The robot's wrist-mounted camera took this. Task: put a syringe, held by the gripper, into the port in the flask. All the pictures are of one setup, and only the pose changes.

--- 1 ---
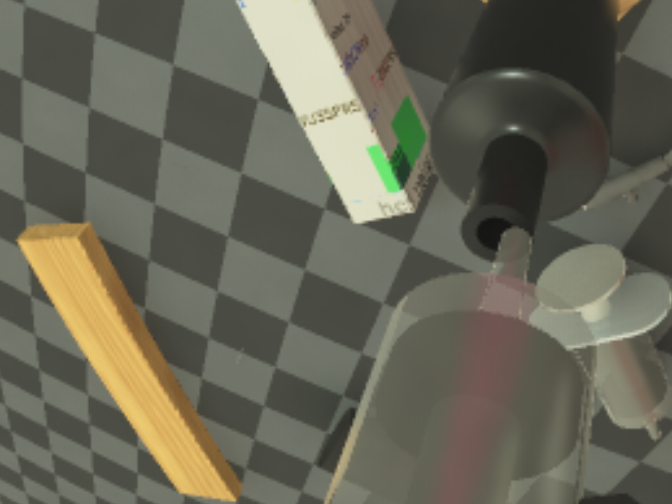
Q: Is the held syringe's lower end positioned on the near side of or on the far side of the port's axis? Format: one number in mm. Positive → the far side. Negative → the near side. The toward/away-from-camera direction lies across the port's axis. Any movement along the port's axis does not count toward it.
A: -0.9

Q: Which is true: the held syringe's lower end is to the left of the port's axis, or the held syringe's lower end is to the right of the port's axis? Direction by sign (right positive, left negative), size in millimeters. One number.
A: 2.7

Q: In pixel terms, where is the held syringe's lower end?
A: [516, 239]

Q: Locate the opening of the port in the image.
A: [496, 234]

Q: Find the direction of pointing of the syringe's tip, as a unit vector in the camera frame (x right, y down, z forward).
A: [0.19, -0.63, 0.75]

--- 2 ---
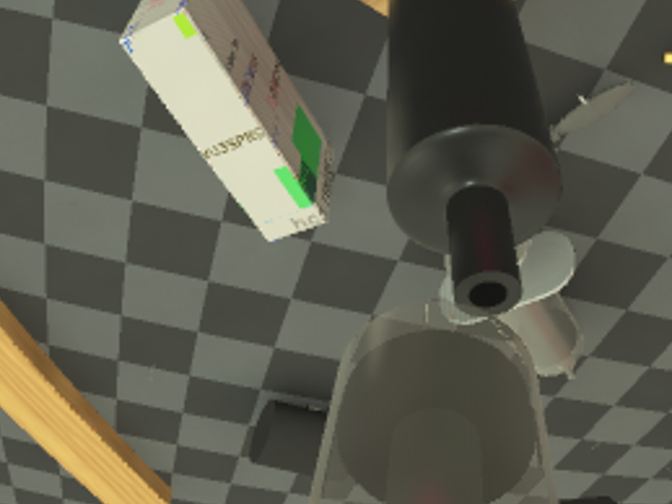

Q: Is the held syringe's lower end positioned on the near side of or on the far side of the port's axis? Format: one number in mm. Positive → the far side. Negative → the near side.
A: 0.2

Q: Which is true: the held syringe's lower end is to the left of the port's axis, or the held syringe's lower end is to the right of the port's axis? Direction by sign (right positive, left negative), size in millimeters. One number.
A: -7.1

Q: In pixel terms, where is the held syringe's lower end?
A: [439, 309]

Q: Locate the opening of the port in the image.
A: [488, 294]

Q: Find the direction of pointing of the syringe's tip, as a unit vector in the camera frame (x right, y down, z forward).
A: [-0.01, -0.40, 0.92]

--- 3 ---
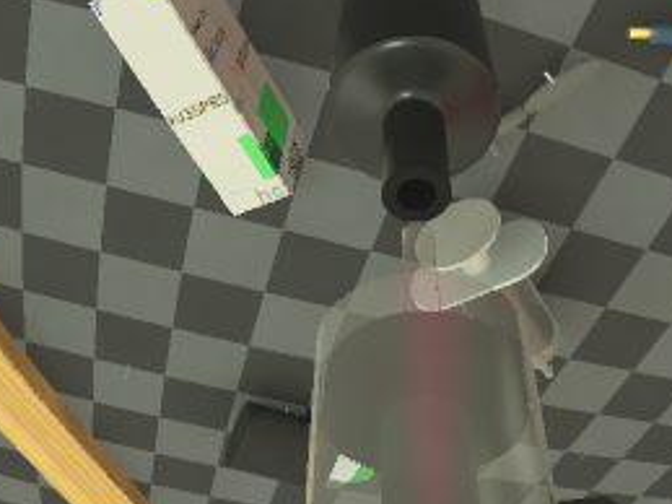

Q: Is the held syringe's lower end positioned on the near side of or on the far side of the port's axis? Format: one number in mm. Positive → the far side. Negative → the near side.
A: 0.0

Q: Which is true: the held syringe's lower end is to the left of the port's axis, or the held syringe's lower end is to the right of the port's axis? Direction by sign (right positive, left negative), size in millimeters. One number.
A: 0.0

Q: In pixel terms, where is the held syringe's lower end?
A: [417, 233]

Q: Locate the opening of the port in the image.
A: [416, 195]

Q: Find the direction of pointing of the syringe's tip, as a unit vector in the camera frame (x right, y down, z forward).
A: [-0.07, -0.66, 0.75]

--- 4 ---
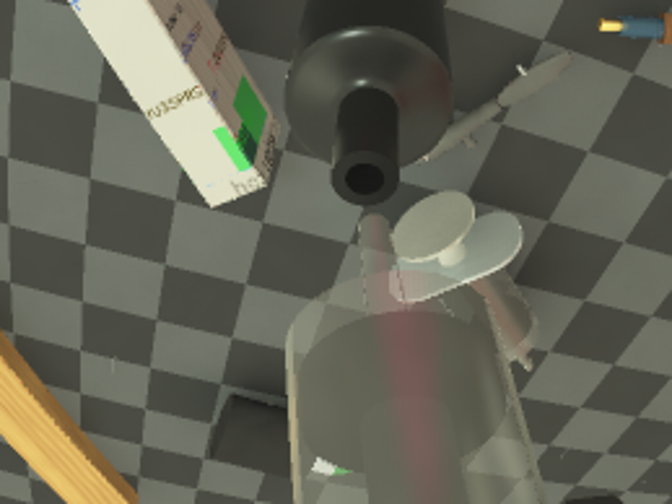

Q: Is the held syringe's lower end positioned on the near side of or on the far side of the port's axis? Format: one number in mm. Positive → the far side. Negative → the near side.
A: -2.0

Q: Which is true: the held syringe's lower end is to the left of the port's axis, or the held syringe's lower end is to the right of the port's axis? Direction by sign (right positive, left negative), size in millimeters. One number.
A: 1.5

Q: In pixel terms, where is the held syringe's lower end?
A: [373, 225]

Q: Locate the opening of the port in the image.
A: [364, 179]

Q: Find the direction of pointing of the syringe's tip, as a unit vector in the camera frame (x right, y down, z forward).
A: [-0.18, -0.68, 0.71]

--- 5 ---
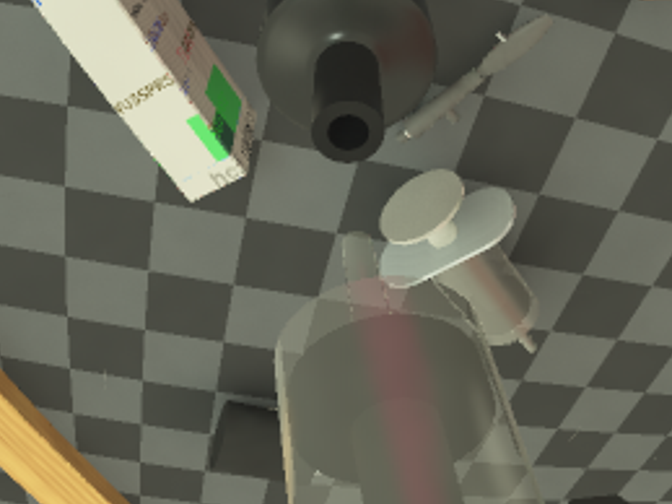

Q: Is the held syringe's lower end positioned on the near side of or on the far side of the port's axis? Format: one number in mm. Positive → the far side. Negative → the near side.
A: 10.7

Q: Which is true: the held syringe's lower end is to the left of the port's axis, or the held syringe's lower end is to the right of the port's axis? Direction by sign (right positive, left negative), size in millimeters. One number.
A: 0.6

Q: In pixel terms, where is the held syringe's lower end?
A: [356, 242]

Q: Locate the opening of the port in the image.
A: [348, 132]

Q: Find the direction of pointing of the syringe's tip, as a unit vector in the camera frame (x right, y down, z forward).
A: [-0.23, -0.63, 0.74]

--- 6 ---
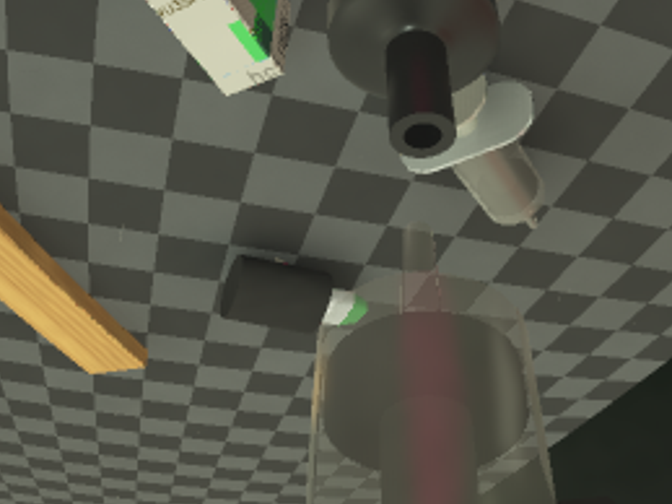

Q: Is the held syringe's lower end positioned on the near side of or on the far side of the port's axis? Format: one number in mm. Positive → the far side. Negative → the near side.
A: -0.5

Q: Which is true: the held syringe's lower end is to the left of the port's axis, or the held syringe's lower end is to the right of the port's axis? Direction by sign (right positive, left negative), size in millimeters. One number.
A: -1.8

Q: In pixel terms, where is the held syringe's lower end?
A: [417, 233]

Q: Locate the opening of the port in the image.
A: [422, 136]

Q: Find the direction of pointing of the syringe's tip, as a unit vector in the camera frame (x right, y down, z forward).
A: [-0.07, -0.66, 0.75]

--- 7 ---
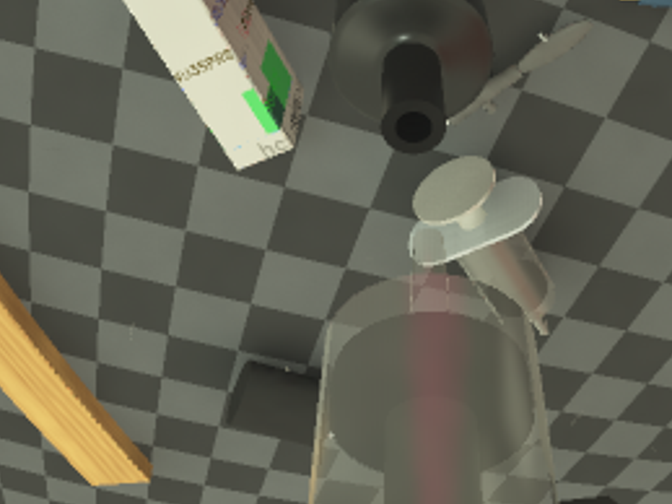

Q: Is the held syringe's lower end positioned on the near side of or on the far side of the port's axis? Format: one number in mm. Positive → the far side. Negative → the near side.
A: 4.2

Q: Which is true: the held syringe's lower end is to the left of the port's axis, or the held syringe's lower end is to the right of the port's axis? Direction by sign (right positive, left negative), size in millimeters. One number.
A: 1.3

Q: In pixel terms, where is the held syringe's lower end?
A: [428, 239]

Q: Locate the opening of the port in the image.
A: [413, 127]

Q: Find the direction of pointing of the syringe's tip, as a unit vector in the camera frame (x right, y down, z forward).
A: [-0.04, -0.63, 0.77]

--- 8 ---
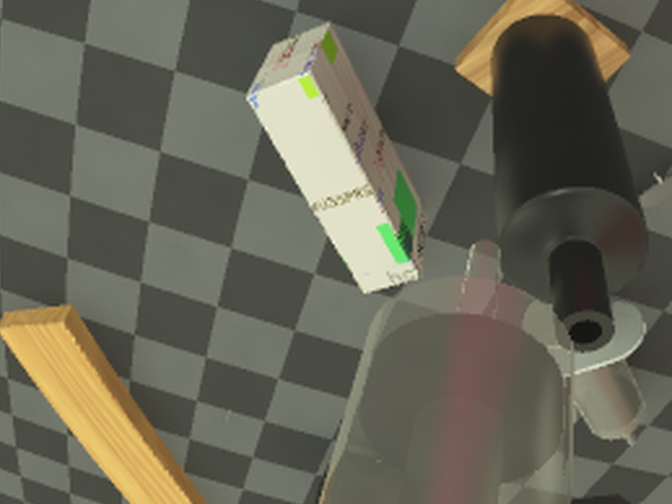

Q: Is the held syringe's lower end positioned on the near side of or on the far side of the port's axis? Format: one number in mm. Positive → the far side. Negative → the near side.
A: -26.5

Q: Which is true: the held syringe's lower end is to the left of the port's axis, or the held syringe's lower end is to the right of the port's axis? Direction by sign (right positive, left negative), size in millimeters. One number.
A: -13.7

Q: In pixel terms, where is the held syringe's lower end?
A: [485, 252]

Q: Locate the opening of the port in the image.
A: [585, 332]

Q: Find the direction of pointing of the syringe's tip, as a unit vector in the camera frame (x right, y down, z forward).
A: [0.12, -0.59, 0.80]
